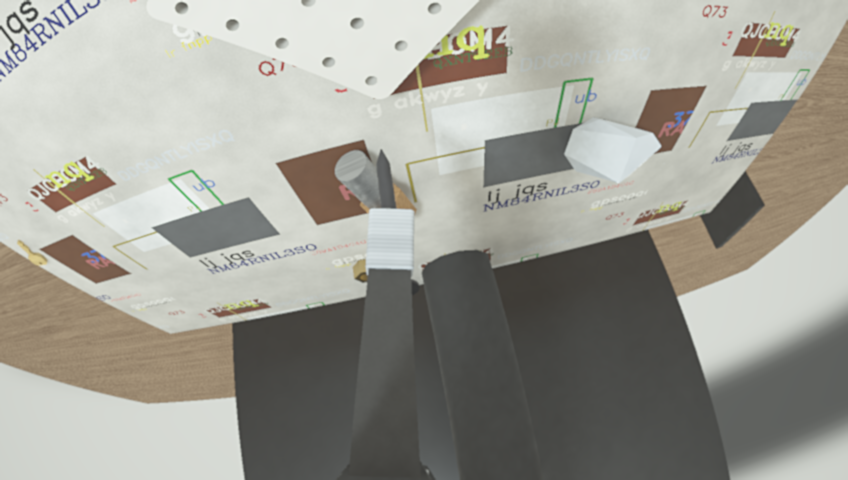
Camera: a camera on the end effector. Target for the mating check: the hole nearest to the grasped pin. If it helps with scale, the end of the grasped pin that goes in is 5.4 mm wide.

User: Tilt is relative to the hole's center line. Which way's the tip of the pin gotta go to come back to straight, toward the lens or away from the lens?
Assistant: Toward
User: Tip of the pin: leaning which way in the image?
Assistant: Right
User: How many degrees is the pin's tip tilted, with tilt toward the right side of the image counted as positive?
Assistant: 1.9°
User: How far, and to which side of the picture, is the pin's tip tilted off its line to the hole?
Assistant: 1.9° to the right
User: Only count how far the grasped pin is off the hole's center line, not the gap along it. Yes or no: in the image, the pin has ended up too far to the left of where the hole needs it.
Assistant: Yes
